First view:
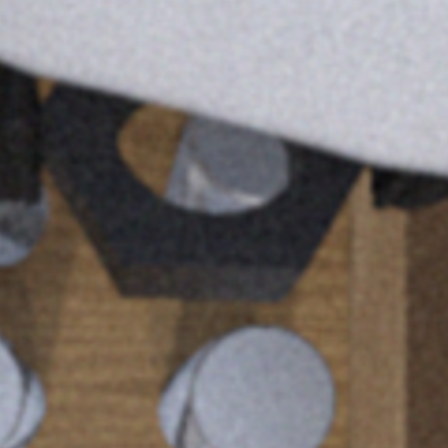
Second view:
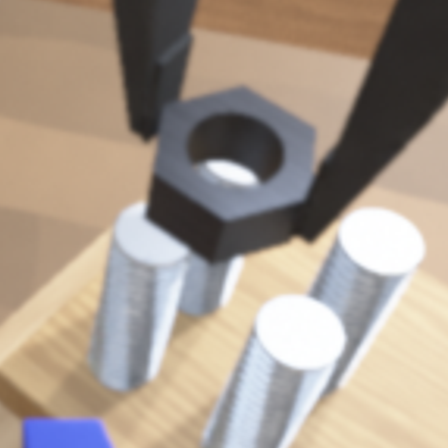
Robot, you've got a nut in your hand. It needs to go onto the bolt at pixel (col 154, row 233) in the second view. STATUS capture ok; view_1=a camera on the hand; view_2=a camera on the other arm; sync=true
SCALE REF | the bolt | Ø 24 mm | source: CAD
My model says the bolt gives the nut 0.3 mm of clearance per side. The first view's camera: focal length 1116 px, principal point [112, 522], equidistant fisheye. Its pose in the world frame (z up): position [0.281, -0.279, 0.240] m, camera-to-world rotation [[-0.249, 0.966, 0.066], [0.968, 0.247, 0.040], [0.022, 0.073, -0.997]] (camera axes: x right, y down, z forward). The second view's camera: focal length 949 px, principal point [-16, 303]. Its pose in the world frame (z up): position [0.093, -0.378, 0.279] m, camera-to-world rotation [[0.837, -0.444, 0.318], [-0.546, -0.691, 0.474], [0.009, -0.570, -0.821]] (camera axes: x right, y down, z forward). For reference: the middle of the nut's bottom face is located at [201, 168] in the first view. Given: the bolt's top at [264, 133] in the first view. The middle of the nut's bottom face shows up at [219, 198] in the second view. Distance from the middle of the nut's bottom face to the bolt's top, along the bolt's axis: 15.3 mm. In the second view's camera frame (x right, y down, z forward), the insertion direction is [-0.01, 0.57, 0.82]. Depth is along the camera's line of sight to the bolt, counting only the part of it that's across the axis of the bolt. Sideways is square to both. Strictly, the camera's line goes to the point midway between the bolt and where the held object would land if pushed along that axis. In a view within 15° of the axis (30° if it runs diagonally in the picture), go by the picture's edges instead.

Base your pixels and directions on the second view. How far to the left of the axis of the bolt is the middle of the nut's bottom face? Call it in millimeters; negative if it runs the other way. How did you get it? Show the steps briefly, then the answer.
Leading end at [219, 198], bolt at [154, 233]
Gap along the axis ≈ 15.3 mm
Pushed straight on, it lands at [208, 234]
Its miss has a component of 52.6 px to the right
Scale that way ≈ 3.62 px/mm
Offset = 52.6 / 3.62 = 14.5 mm
So: -14.5
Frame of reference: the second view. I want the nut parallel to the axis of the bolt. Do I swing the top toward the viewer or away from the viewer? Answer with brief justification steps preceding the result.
If it were straight, the nut would be seen about 43° from end-on
It's seen about 39° from end-on
Its top leans 43 - 39 = 4° toward the viewer, so its leading end points away from the viewer
So: away
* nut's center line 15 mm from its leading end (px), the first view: [210, 132]
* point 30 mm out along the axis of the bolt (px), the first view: [299, 72]
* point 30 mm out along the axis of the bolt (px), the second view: [172, 158]
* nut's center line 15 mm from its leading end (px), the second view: [231, 163]
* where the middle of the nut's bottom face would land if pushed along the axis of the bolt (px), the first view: [191, 191]
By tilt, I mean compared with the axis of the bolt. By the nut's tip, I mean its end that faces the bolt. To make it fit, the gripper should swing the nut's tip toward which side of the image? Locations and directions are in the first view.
Left
